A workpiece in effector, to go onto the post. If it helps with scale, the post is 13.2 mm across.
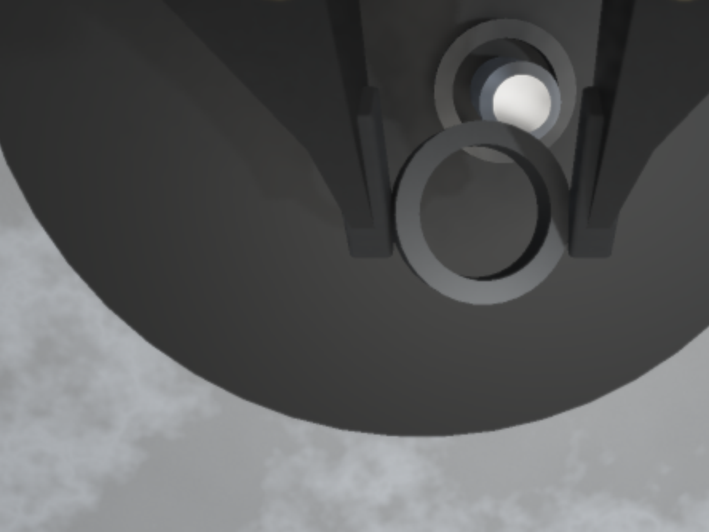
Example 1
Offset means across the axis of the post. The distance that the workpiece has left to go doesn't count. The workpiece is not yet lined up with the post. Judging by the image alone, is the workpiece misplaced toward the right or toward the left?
Toward the left
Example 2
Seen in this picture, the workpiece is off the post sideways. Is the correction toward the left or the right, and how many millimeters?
Toward the right, 7.7 mm
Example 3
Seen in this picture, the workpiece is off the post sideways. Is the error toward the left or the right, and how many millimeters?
Toward the left, 7.7 mm
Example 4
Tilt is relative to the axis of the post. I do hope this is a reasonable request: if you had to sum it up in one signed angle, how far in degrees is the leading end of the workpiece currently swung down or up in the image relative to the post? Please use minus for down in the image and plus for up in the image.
-12°
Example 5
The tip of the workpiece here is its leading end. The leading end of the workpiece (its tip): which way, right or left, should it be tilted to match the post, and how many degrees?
Right, 12°
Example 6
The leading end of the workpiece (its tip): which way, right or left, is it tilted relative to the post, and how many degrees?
Left, 12°
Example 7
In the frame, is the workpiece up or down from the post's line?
It's down from the line in the frame.
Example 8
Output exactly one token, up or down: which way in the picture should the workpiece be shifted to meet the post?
up
